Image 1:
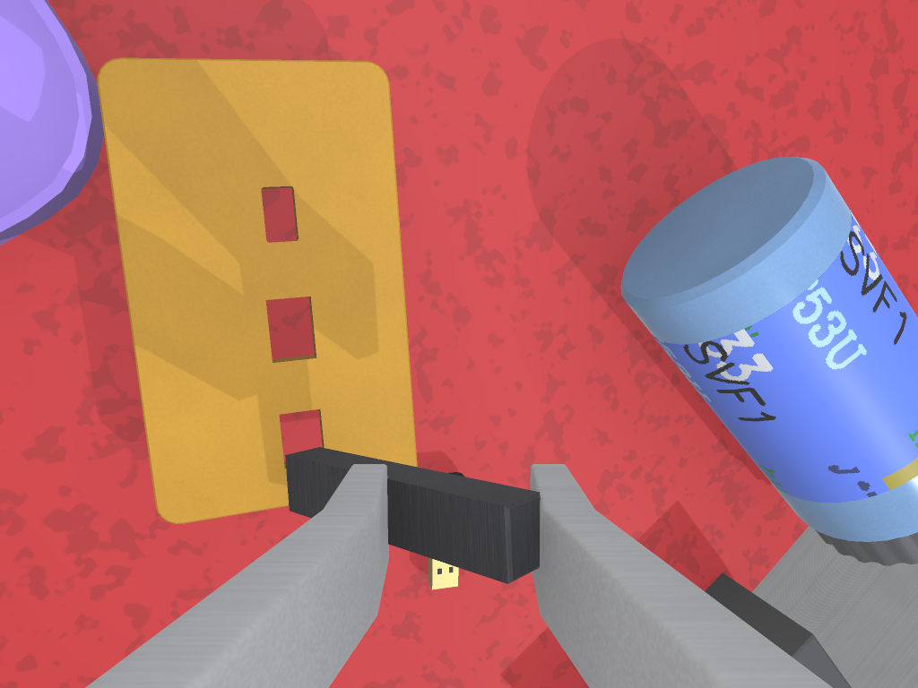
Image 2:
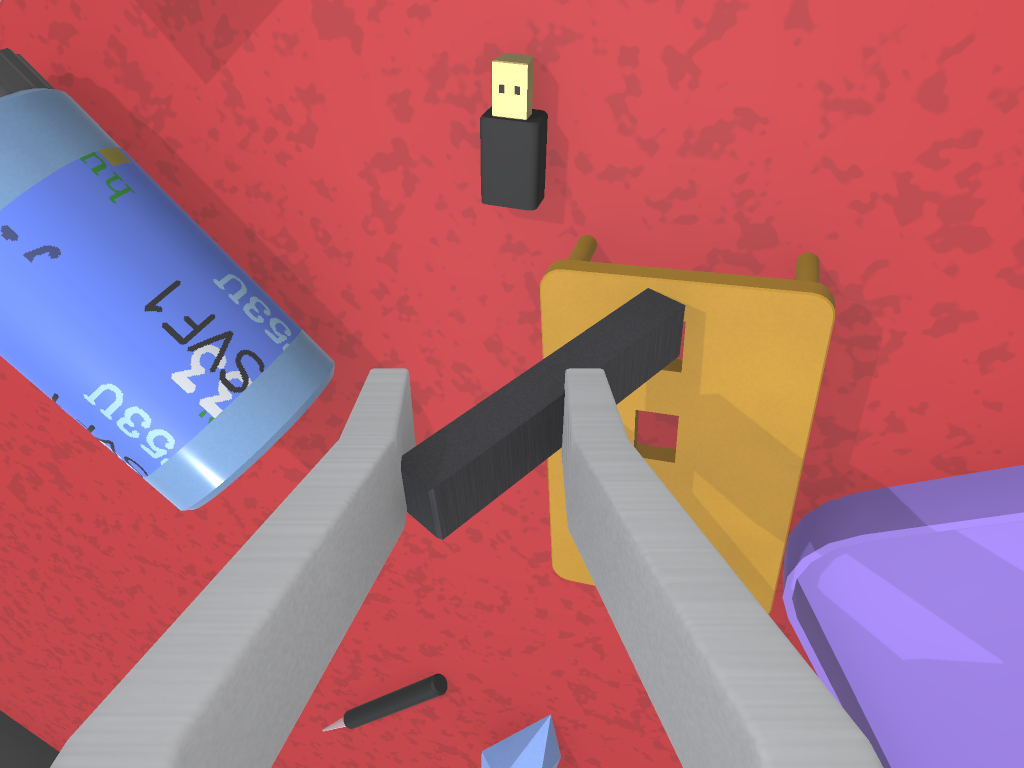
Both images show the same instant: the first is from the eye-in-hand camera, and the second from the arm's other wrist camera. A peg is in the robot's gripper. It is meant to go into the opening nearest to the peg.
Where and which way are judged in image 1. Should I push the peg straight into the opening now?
Not yet. Tilt the peg's rear end 29° to the left, pivoting on its tip. Turn it 3° anticlockwise, as seen from its rear end. Move the peg 2.6 mm to the right and 8.4 mm toward the viewer. Then push it straight in.
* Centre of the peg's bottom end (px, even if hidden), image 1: (303, 477)
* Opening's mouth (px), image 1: (302, 438)
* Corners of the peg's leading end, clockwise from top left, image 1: (286, 456), (315, 450), (319, 498), (289, 506)
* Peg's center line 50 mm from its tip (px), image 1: (448, 516)
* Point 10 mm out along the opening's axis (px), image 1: (306, 450)
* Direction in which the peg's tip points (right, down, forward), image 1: [-0.71, -0.01, 0.70]
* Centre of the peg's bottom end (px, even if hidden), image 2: (665, 320)
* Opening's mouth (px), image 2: (661, 345)
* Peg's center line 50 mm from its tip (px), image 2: (498, 442)
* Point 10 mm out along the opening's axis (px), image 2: (654, 369)
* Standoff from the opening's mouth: 3.5 mm
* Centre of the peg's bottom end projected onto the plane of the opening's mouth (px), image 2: (668, 312)
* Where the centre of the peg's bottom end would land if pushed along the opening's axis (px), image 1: (301, 473)

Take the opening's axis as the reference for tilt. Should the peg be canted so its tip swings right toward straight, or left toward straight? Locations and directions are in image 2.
Left

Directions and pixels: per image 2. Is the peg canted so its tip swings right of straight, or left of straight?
Right
